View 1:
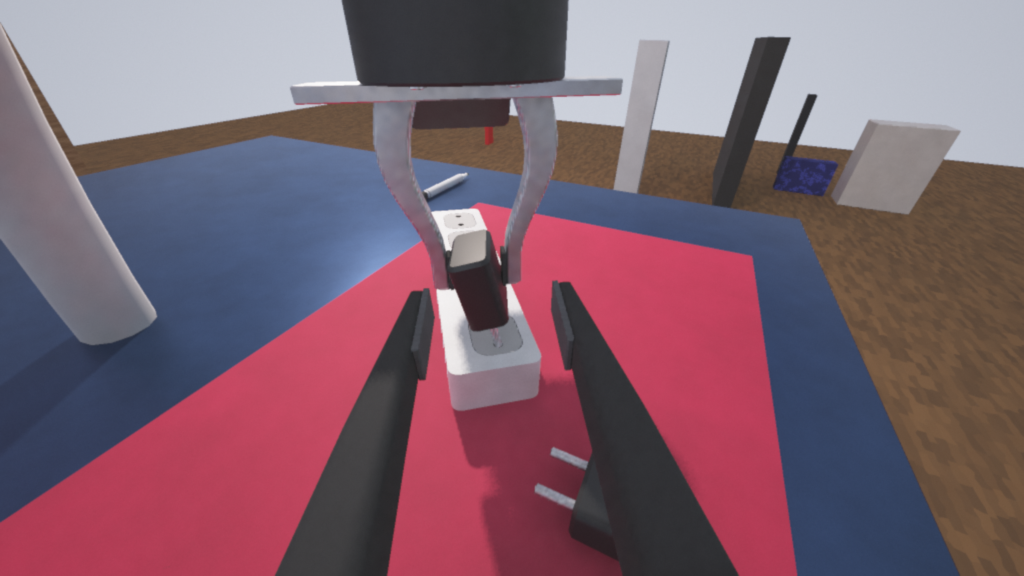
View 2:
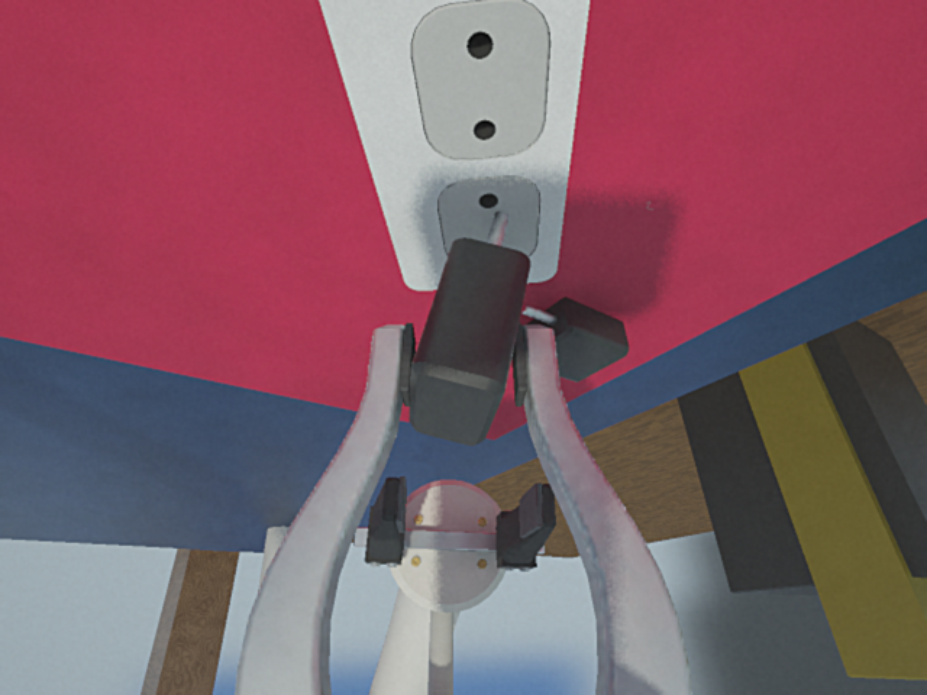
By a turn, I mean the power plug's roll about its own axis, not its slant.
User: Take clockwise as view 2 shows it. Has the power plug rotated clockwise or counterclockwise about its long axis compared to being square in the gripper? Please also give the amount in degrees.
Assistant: Clockwise, 6°
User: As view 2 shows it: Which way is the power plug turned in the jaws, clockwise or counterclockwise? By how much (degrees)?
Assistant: Clockwise, 6°
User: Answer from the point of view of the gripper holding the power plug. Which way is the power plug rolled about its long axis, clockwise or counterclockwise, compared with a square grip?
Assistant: Clockwise
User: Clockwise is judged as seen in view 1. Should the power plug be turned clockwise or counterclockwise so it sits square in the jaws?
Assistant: Counterclockwise
